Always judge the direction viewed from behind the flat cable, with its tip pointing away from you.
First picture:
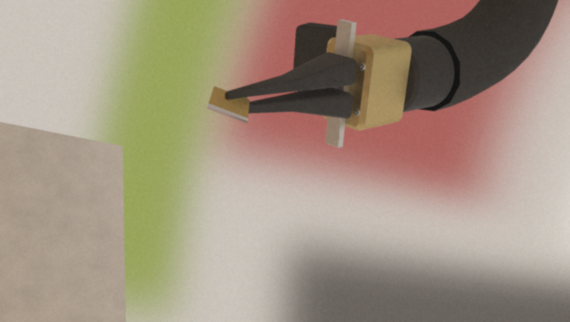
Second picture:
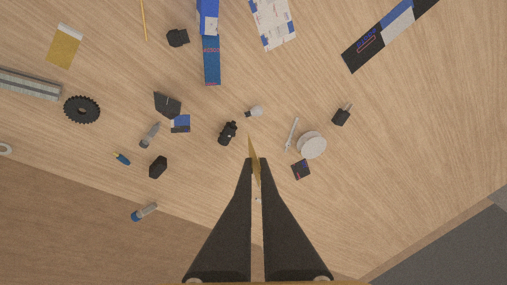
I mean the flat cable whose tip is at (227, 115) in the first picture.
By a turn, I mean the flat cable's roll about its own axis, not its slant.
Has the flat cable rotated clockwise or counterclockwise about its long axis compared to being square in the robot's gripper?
counterclockwise
